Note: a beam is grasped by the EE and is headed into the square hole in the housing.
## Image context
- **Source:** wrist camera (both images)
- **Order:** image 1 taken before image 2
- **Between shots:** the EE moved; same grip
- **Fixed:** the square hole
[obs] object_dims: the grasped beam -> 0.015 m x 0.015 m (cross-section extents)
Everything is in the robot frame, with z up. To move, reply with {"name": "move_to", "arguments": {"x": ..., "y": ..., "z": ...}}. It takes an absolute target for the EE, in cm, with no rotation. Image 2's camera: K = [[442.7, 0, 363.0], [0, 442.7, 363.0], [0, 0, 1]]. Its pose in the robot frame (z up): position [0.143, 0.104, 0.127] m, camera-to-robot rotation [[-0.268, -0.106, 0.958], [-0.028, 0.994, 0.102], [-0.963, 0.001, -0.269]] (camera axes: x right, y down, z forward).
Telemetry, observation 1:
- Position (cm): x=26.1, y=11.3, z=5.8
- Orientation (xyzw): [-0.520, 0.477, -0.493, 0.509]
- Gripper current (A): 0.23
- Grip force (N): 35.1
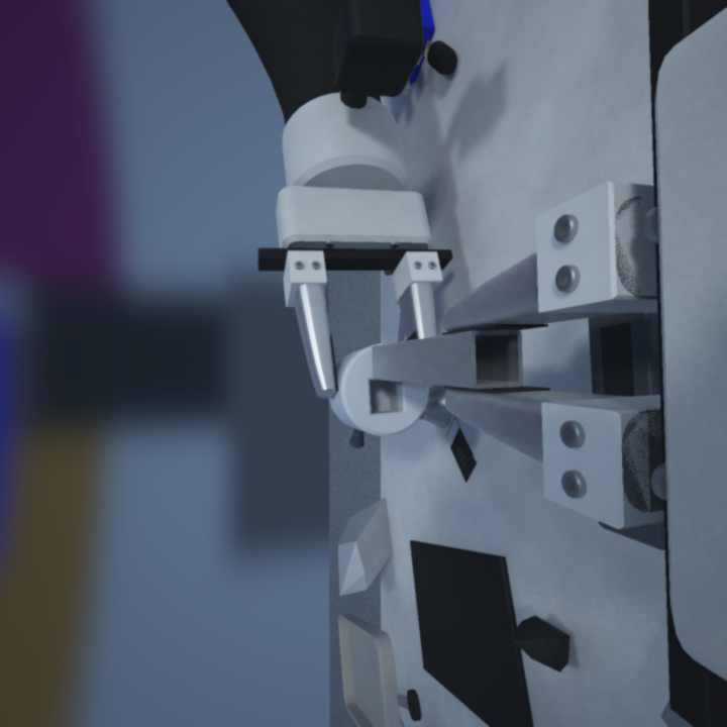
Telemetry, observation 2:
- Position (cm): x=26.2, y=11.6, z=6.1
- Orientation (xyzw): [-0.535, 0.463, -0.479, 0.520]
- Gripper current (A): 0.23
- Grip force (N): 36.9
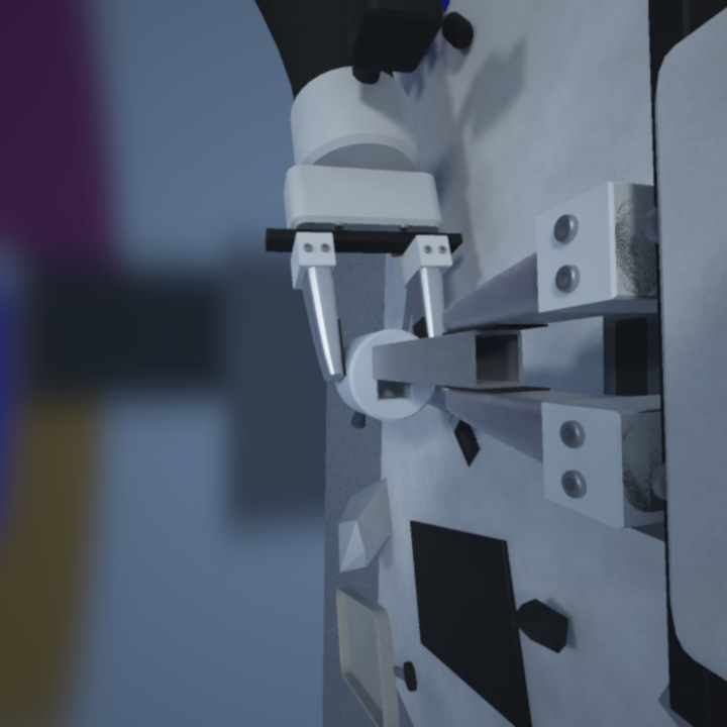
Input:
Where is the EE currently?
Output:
x=26.2, y=11.6, z=6.1

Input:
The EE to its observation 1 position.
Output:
{"name": "move_to", "arguments": {"x": 26.1, "y": 11.3, "z": 5.8}}

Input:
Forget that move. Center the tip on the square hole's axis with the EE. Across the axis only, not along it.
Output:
{"name": "move_to", "arguments": {"x": 26.1, "y": 12.5, "z": 5.7}}
